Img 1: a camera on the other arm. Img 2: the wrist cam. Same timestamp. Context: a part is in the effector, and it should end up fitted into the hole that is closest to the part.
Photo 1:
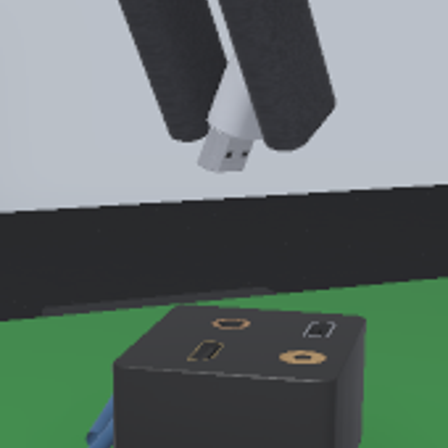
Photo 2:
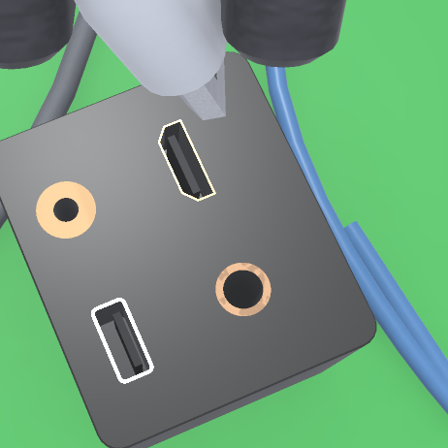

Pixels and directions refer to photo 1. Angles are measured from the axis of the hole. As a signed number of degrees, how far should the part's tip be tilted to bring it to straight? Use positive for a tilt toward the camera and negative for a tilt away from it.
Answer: +10°
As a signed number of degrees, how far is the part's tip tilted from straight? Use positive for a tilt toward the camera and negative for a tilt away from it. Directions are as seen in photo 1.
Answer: -10°
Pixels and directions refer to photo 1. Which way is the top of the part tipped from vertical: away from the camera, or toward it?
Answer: toward
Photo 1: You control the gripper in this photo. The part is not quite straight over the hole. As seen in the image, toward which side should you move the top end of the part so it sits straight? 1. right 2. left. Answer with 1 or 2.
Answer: 2
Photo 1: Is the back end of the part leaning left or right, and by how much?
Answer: Right, 20°
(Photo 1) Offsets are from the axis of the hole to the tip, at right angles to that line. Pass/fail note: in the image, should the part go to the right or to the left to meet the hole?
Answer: To the left
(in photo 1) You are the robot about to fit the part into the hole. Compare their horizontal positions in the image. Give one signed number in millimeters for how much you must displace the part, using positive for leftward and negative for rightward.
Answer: +3.2 mm
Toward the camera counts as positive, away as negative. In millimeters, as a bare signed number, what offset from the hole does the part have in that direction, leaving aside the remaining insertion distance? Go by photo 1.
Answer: -5.3
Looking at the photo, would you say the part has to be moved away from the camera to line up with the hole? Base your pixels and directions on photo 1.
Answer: No
